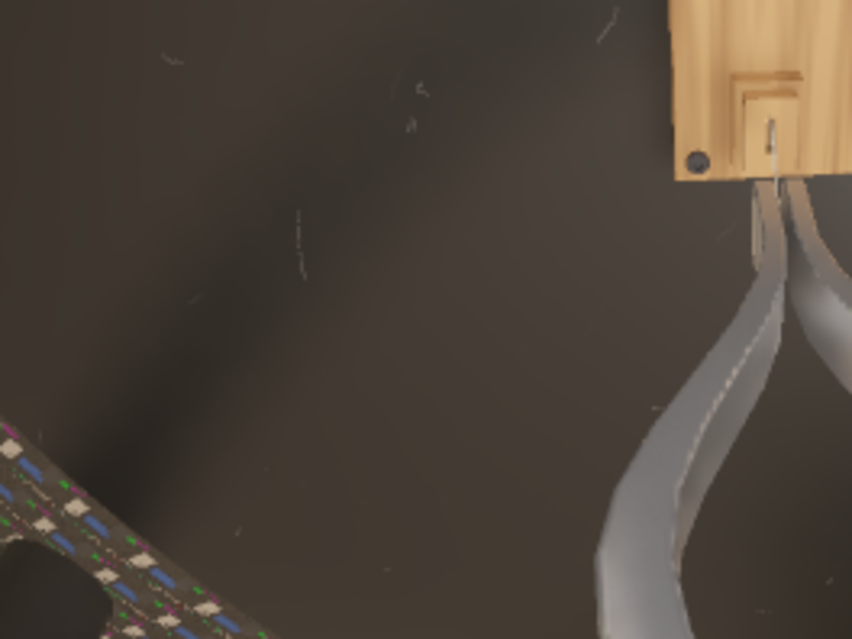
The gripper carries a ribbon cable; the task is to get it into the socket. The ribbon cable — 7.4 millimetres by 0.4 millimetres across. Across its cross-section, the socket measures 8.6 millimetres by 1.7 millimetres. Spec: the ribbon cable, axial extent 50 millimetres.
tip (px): (772, 128)
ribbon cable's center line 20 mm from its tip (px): (776, 183)
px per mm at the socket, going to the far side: 3.9
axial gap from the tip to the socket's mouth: 4.5 mm
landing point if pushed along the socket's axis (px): (769, 119)

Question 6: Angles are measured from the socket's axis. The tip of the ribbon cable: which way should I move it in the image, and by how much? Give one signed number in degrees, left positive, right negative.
6.7°

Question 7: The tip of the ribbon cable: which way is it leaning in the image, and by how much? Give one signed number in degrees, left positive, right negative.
-6.7°

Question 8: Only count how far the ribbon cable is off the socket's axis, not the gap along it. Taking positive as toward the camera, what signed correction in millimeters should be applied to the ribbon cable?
-4.2 mm

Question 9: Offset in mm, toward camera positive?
4.2 mm

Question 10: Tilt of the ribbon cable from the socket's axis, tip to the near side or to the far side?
near side

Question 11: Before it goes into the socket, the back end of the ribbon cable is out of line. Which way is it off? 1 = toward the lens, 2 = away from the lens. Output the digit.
2

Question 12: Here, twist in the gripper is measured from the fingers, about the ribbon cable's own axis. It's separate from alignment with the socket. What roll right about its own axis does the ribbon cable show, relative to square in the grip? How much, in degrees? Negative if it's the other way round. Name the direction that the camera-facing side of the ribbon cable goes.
-8.1
